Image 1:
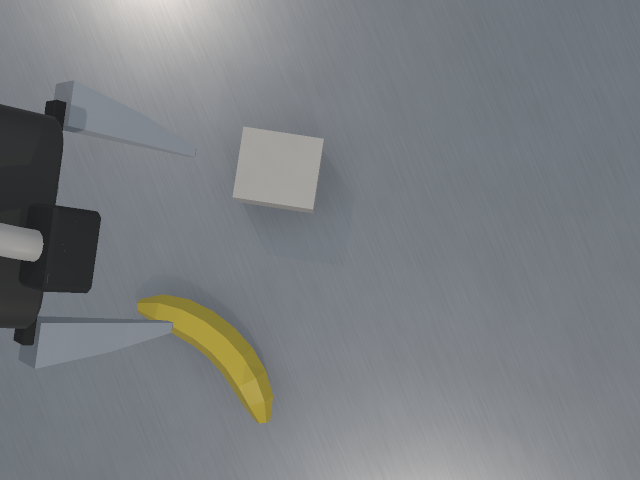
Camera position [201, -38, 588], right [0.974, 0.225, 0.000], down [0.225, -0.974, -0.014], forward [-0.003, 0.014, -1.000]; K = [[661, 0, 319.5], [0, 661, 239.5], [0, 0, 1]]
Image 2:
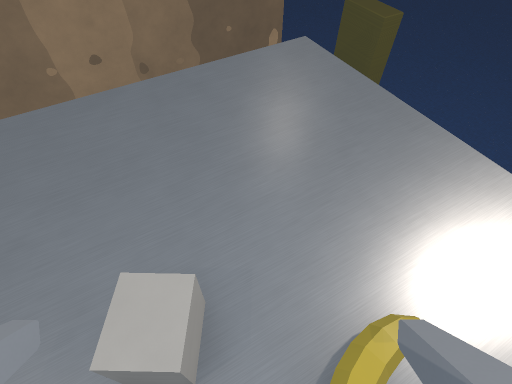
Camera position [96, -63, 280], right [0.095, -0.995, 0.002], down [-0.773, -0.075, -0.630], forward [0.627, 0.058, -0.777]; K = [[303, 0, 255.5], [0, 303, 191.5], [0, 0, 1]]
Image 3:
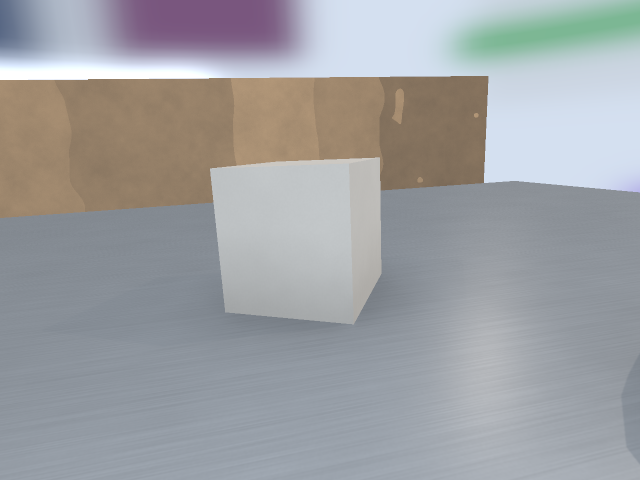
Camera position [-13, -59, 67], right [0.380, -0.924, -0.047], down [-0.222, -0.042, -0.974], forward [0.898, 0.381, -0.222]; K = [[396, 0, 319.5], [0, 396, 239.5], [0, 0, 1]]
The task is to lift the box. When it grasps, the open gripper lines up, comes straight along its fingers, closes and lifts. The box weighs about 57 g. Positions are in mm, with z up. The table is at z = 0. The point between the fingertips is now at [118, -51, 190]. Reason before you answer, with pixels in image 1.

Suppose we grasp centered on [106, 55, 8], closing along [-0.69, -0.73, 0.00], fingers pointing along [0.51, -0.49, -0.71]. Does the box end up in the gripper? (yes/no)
Open fingertips: [192, 153] and [287, 90]
Their height above the table: 8 mm
Way in: clear.
Between the pads: nothing. They close 21 mm to the side of it.
Answer: no
